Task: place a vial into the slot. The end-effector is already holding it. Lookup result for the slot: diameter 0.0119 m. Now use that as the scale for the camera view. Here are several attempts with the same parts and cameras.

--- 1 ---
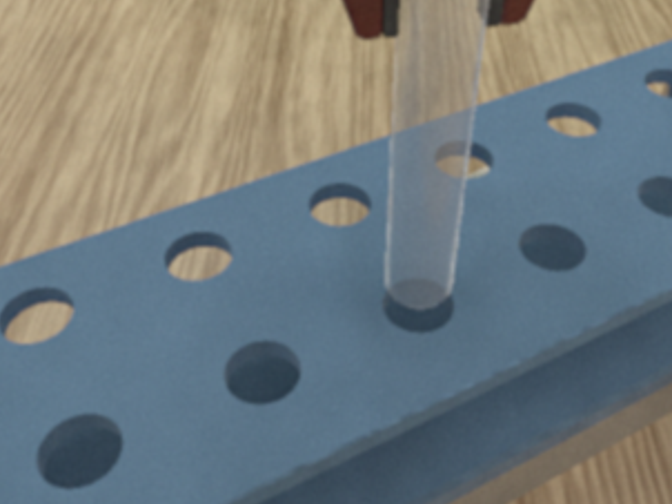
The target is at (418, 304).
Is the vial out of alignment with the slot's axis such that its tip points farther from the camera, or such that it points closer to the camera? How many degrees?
0 degrees
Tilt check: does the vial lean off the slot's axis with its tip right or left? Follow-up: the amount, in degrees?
0 degrees
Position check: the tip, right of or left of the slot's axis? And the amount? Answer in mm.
left, 0.2 mm
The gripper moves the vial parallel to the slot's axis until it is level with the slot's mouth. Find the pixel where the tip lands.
(416, 304)
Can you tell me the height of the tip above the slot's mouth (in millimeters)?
4.7 mm

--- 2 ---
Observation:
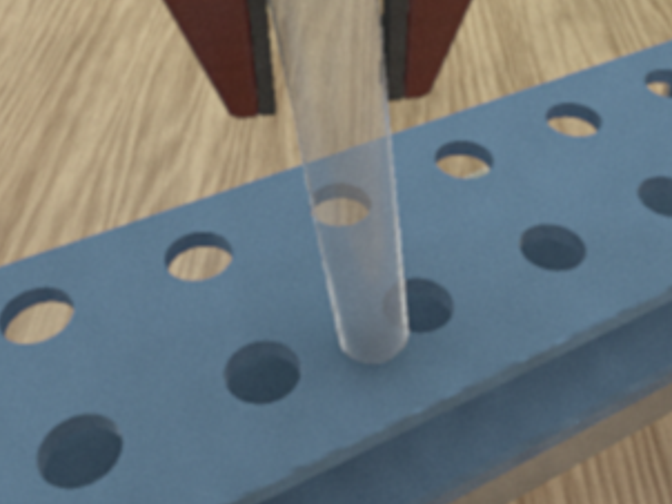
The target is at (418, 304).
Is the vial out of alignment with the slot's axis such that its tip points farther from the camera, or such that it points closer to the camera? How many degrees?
farther, 5 degrees
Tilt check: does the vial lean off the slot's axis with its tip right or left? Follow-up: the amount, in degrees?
right, 5 degrees
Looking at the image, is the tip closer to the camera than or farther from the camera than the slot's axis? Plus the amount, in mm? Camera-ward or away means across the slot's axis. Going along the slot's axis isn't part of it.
closer, 9.7 mm
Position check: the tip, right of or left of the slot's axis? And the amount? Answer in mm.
left, 6.8 mm
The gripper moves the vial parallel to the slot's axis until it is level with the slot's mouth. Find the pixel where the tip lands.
(373, 348)
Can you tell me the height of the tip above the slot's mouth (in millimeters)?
3.0 mm

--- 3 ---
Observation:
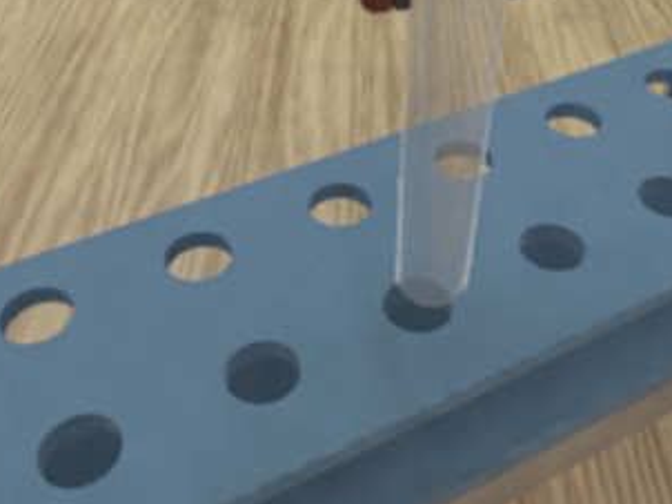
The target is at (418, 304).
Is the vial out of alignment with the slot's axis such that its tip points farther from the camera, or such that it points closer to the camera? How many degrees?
farther, 1 degree
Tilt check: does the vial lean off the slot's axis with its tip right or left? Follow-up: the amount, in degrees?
0 degrees
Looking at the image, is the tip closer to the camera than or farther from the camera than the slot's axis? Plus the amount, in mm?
closer, 5.1 mm
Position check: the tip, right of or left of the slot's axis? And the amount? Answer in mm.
right, 1.7 mm
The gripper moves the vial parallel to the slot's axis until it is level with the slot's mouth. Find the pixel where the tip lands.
(426, 329)
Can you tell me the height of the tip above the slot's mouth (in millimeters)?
11.7 mm

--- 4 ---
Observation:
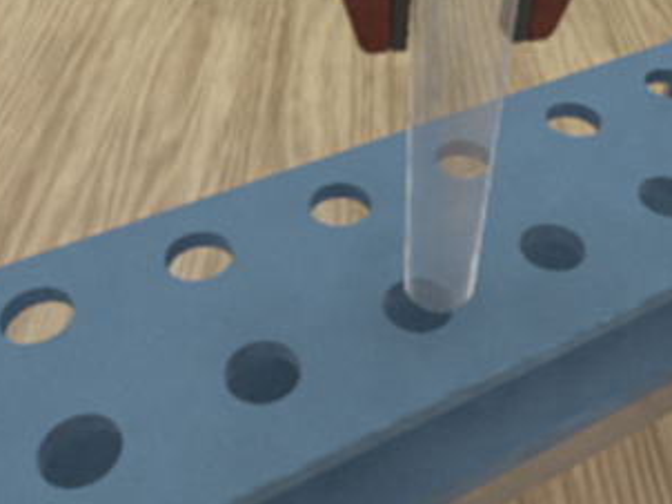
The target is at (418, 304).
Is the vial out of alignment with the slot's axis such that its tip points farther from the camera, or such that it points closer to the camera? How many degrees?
farther, 7 degrees
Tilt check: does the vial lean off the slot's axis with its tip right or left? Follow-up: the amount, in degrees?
right, 1 degree
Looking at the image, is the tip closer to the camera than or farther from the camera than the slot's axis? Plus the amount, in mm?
closer, 2.9 mm
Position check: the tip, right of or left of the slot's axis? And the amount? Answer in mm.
right, 3.0 mm
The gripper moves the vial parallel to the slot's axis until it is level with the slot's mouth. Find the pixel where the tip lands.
(434, 320)
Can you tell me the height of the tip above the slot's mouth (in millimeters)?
8.5 mm

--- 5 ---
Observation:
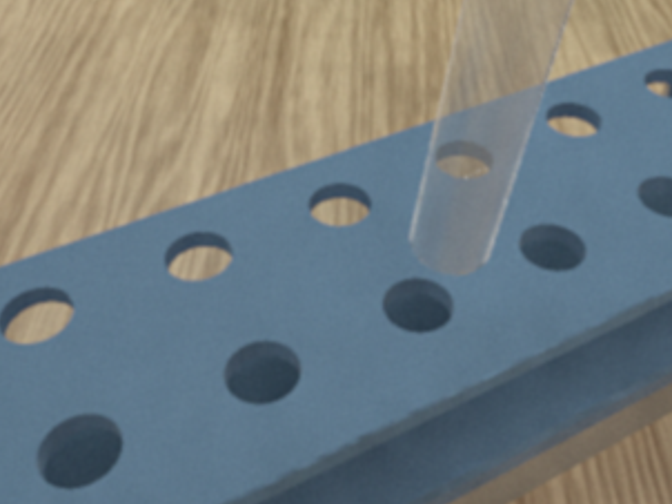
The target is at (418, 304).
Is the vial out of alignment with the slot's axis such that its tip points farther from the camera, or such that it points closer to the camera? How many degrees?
closer, 2 degrees
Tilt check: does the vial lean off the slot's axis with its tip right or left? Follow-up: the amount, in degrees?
left, 6 degrees
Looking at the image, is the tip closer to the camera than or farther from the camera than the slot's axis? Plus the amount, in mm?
closer, 11.7 mm
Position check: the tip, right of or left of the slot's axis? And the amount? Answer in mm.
right, 3.6 mm
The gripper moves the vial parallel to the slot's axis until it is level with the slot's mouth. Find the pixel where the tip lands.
(434, 364)
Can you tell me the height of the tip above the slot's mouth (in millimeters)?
25.7 mm
